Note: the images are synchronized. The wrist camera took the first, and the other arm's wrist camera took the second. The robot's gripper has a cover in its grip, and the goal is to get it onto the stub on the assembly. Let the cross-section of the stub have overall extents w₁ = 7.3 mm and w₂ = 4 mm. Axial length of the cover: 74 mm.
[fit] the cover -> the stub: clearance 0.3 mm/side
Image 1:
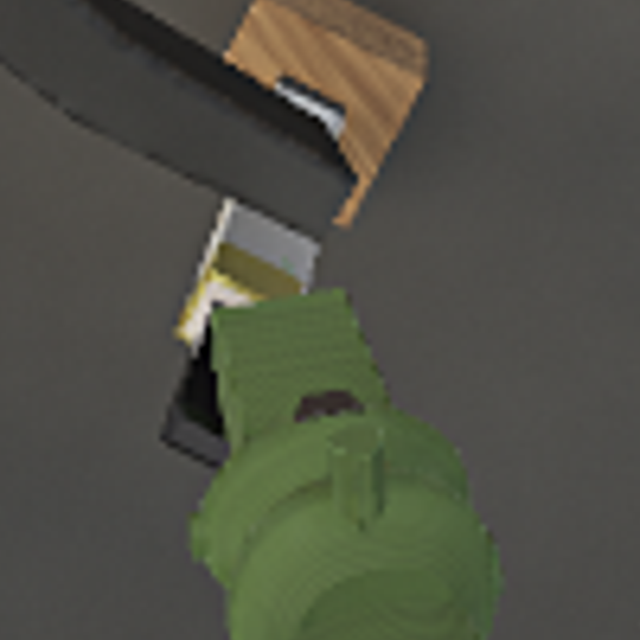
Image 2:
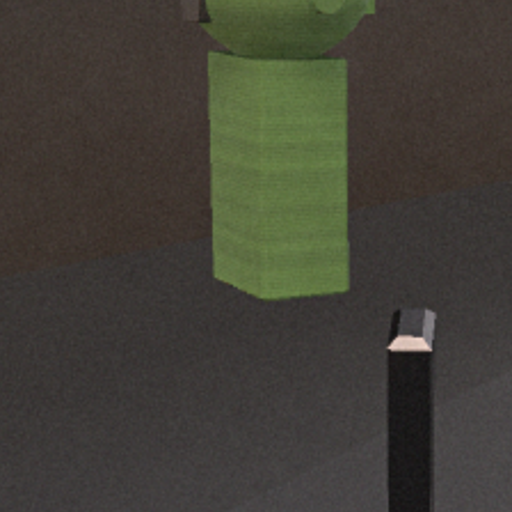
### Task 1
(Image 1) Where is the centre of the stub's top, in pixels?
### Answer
(204, 443)
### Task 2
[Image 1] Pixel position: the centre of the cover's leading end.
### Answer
(281, 342)
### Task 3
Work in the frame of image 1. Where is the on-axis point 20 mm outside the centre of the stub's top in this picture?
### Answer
(171, 553)
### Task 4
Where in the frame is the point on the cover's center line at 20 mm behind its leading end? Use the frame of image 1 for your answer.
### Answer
(320, 463)
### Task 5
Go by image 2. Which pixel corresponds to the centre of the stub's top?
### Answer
(411, 322)
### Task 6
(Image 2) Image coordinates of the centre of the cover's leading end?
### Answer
(280, 285)
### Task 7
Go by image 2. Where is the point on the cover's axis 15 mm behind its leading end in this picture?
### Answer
(277, 121)
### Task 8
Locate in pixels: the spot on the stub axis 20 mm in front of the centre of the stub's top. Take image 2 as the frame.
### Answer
(412, 117)
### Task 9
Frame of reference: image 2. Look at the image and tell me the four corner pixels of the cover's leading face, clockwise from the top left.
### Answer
(211, 278), (295, 270), (350, 293), (263, 302)
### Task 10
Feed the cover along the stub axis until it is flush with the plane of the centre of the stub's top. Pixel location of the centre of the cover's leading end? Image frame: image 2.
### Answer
(281, 310)
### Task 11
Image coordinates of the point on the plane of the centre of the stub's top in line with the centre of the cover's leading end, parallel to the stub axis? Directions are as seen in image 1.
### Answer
(284, 331)
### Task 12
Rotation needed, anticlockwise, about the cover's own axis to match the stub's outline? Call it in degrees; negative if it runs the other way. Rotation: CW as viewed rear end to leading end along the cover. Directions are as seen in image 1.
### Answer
-32
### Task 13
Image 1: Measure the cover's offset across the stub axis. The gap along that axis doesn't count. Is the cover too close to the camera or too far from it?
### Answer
Too close
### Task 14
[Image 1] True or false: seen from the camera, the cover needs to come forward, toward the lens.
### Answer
False
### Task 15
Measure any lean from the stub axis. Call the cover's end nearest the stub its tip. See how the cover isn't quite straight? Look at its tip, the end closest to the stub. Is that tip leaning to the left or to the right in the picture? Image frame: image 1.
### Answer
Left
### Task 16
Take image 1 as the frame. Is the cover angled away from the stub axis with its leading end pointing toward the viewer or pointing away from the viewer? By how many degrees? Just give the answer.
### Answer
3 deg toward
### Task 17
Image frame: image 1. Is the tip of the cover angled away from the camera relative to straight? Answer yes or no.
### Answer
no
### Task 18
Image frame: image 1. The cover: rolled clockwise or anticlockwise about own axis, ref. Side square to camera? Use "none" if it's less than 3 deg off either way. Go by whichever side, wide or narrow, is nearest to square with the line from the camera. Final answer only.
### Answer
clockwise
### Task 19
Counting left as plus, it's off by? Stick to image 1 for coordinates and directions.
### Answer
-4 mm
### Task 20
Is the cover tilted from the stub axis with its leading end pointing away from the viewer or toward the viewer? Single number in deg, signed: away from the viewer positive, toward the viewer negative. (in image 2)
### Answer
-15
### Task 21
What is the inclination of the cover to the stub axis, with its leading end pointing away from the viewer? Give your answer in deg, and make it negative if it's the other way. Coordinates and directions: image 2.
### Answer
-15
